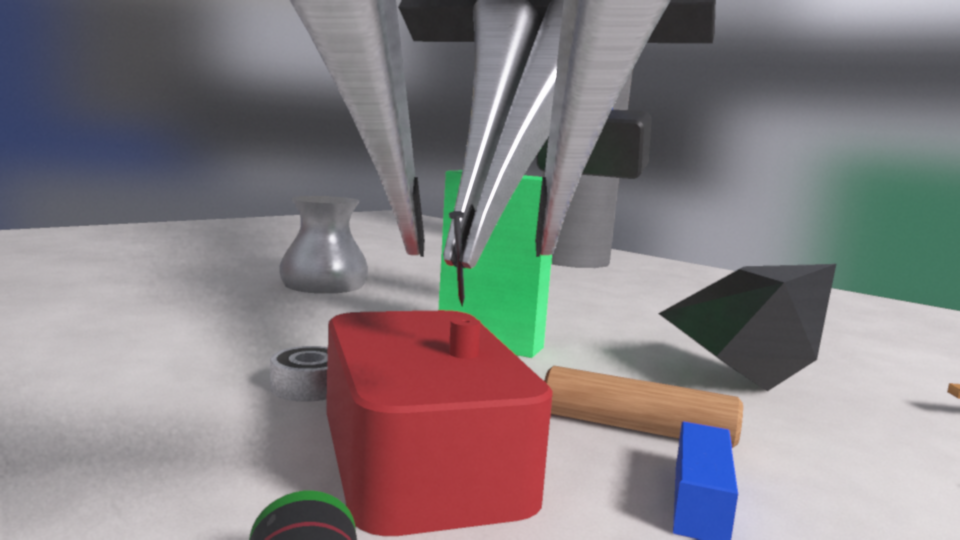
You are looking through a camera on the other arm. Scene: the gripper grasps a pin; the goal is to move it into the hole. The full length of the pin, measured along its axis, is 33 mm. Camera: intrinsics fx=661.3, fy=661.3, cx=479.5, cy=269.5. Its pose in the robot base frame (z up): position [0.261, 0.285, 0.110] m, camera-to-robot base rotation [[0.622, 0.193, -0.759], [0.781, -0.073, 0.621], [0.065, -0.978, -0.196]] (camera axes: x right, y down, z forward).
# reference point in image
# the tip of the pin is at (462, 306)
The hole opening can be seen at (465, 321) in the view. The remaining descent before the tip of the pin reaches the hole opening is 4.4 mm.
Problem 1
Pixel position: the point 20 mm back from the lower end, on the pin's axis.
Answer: (458, 252)

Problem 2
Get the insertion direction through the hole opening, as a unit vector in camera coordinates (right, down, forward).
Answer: [-0.06, 0.98, 0.20]

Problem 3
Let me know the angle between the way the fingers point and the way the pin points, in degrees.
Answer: 55

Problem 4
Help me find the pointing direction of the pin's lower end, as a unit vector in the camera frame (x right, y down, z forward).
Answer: [0.04, 0.90, 0.43]

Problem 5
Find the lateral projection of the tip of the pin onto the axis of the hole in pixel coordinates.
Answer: (466, 308)

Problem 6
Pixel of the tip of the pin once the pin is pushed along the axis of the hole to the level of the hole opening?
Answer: (461, 319)

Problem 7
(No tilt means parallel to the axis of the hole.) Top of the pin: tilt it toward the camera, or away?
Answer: Away

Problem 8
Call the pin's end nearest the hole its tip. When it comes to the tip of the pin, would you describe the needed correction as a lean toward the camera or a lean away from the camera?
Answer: Toward

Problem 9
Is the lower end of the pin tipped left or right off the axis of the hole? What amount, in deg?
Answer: 6° right

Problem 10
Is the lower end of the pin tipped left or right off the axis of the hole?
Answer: right

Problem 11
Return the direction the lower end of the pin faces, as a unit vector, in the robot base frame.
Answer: [-0.13, 0.24, -0.96]

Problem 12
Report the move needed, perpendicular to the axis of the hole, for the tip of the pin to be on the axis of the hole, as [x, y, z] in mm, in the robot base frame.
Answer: [2.8, -0.3, 0.0]

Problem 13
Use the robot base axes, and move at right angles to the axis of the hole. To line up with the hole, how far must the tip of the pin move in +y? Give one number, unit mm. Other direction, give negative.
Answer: -0.3

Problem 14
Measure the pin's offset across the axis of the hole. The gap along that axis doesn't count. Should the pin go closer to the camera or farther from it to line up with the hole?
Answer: Closer

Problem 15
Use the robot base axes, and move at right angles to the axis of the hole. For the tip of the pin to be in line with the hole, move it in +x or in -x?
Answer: +x
